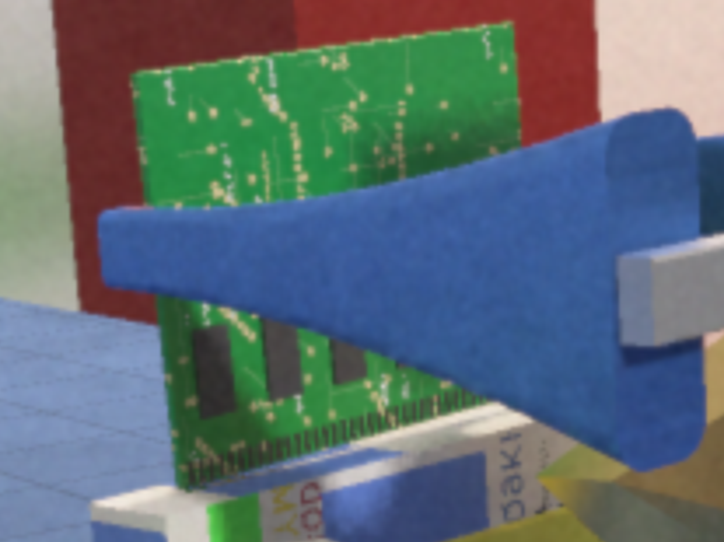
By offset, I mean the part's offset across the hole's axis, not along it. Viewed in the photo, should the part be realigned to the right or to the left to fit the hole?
Right
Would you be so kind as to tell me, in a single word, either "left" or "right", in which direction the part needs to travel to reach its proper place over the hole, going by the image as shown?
right
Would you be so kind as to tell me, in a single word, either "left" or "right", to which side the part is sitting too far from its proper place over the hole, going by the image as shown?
left
